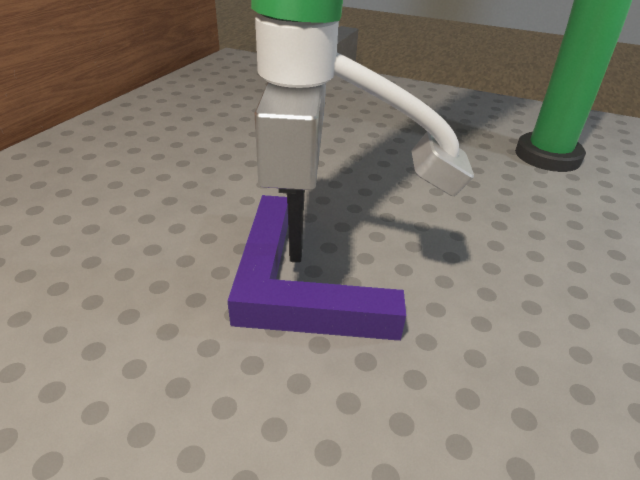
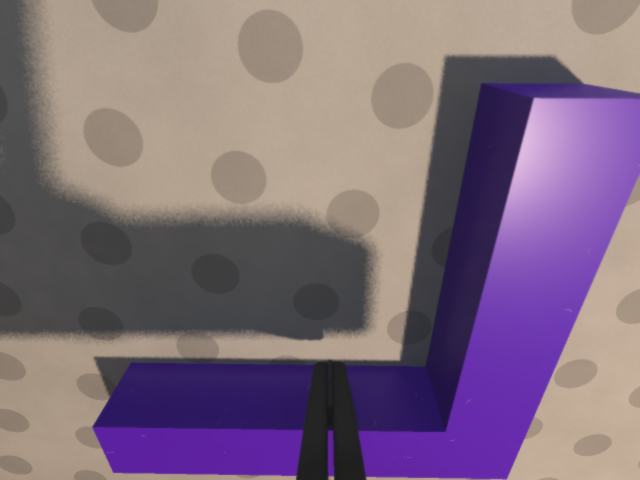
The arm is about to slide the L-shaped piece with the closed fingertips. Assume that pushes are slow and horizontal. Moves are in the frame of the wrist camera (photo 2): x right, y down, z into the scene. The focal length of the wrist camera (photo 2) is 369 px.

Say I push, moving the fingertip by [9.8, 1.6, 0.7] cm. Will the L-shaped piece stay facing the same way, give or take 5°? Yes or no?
Yes
